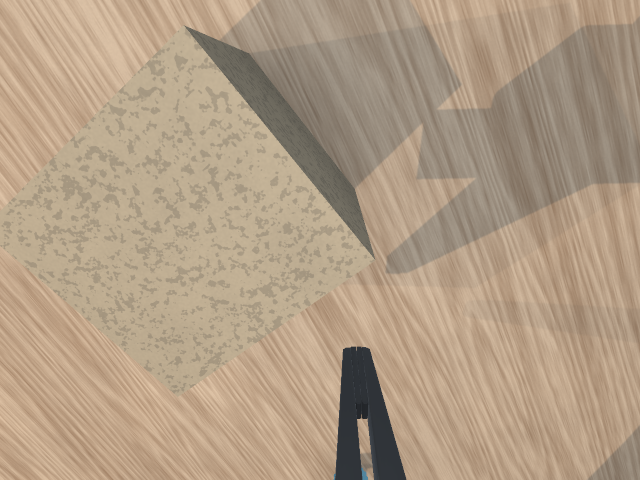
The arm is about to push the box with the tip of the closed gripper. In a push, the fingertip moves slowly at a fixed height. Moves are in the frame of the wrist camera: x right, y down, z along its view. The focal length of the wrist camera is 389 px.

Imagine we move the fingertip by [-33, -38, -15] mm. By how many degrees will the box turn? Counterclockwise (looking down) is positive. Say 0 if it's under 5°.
0
